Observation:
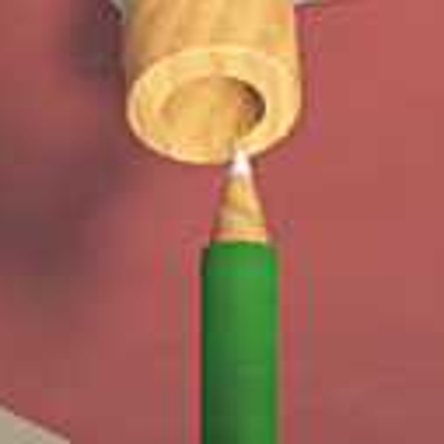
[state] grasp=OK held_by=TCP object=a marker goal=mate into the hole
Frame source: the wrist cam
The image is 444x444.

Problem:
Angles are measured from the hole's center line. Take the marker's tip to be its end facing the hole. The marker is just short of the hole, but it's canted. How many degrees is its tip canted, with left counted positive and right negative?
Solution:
-4°
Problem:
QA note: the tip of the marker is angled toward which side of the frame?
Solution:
Right
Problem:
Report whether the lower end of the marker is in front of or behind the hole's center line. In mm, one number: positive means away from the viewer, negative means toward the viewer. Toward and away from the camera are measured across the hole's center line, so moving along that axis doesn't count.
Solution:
+7
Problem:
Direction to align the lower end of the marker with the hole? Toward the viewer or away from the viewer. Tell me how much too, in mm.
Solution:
toward, 7 mm
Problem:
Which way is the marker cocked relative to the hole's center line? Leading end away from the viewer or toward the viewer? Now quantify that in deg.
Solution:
toward, 10°
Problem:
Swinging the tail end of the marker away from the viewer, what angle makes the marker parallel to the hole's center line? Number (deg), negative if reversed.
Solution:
-10
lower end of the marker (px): (239, 151)
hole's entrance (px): (213, 112)
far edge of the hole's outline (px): (216, 144)
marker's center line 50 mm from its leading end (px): (237, 431)
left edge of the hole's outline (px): (161, 116)
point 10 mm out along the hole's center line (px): (216, 166)
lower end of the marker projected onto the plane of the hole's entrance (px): (238, 134)
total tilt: 11°
